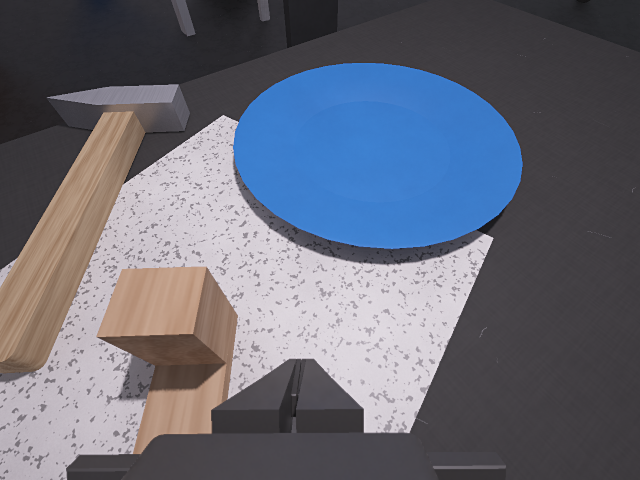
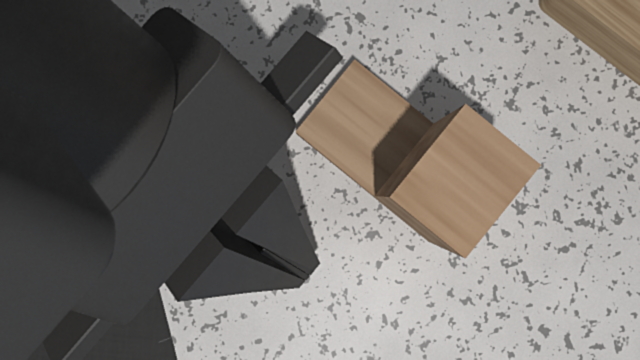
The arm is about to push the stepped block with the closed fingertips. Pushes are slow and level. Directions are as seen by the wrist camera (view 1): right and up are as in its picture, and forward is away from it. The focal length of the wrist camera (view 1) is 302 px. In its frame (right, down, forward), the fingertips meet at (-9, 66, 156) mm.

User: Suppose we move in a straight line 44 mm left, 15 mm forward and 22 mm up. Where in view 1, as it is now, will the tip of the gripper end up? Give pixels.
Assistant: (226, 316)

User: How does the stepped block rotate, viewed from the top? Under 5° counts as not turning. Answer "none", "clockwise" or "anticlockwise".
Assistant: anticlockwise

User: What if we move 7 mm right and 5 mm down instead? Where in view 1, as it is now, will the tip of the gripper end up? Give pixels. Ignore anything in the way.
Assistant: (314, 377)

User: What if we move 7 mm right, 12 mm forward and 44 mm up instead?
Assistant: (316, 279)

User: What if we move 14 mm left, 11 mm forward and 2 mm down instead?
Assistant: (277, 363)

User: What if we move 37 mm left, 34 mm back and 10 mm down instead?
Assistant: (205, 428)

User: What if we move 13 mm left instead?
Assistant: (276, 367)
